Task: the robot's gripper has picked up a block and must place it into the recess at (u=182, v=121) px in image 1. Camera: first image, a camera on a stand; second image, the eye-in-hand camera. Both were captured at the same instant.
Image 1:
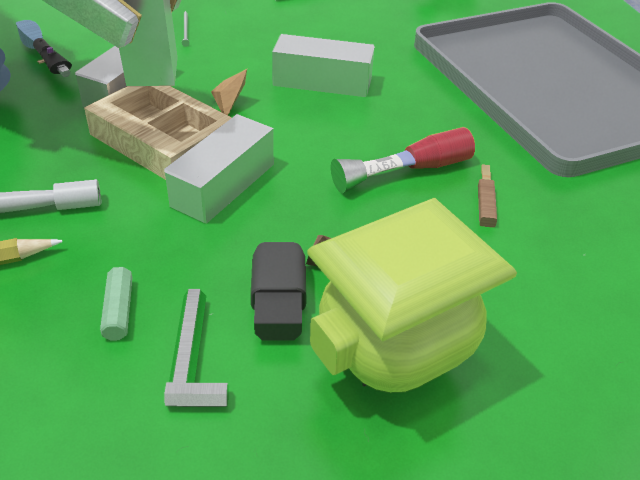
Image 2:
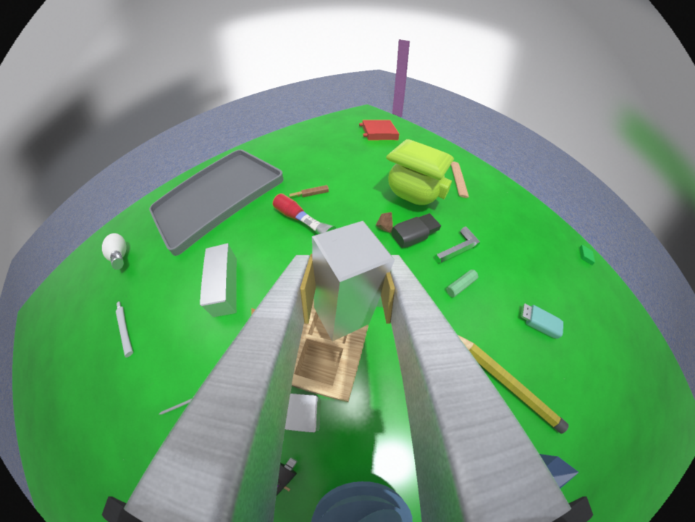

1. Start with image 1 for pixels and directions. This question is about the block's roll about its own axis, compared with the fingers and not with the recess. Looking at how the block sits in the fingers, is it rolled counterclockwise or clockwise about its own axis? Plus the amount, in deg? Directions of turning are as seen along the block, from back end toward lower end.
counterclockwise, 28.8 deg
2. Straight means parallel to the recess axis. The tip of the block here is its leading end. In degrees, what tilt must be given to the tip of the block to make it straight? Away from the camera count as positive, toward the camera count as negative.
-6.4°
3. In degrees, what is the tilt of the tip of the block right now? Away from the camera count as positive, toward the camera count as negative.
+6.4°
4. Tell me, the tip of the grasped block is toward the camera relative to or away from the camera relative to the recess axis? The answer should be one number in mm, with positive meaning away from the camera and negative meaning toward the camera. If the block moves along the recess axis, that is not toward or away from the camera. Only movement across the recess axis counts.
-0.8
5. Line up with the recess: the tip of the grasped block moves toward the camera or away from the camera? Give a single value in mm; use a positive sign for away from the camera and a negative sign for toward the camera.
0.8
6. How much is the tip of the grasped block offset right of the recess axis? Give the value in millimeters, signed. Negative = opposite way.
-11.6
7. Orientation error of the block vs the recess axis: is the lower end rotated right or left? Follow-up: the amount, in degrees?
right, 1.0 deg
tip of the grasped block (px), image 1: (152, 72)
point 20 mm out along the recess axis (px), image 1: (178, 88)
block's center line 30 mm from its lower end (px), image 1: (144, 19)
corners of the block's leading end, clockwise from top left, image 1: (133, 60), (175, 59), (173, 85), (128, 86)
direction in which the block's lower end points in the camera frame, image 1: [-0.04, 0.65, 0.76]
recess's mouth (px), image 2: (331, 321)
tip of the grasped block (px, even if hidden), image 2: (341, 316)
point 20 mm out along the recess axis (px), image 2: (329, 310)
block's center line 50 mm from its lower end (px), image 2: (350, 262)
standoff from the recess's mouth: 30.6 mm
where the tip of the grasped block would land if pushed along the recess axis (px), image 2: (342, 333)
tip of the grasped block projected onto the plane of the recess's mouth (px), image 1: (160, 124)
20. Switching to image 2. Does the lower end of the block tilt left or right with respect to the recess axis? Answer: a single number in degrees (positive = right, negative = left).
-6.0
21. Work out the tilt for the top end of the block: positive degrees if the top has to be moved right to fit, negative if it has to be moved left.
-6.0°
